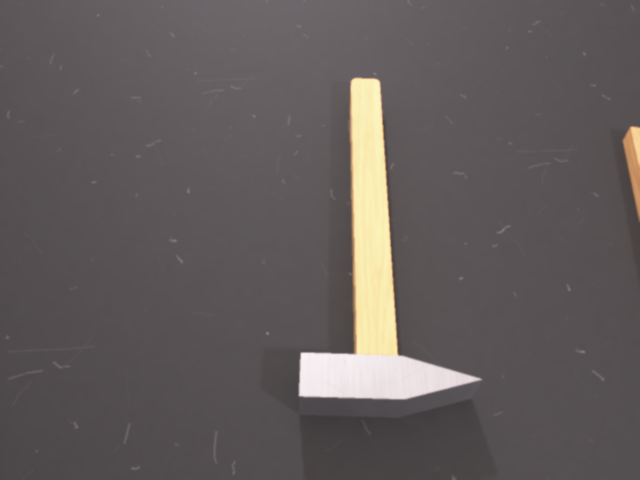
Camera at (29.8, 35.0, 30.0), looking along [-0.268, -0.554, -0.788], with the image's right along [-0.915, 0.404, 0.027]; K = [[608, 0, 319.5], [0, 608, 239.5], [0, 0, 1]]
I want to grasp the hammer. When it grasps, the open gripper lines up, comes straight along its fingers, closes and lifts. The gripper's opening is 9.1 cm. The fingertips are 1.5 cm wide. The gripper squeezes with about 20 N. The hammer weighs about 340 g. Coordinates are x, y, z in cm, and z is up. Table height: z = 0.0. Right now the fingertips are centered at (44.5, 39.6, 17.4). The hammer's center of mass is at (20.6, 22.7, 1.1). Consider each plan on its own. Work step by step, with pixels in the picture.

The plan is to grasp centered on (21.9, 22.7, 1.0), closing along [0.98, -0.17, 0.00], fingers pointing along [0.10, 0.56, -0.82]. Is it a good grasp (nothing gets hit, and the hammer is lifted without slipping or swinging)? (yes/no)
Open fingertips: (263, 382) and (431, 346)
Their height above the table: 1.0 cm
Way in: clear.
The fingers overlap it by 1.5 cm from their tips.
Width at the pads: 5.5 cm
Once gripped, the pads press on it about 15° from head-on.
Weight: about 340 g
Center of mass: (370, 353)
The pads can hold that.
Answer: yes

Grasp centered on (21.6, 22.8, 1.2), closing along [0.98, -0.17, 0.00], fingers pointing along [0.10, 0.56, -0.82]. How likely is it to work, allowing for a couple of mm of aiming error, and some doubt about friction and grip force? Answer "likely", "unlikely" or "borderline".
Open fingertips: (269, 380) and (437, 344)
Their height above the table: 1.2 cm
Way in: clear.
The fingers overlap it by 1.2 cm from their tips.
Width at the pads: 5.5 cm
Once gripped, the pads press on it about 15° from head-on.
Weight: about 340 g
Center of mass: (370, 353)
The pads can hold that.
Answer: likely
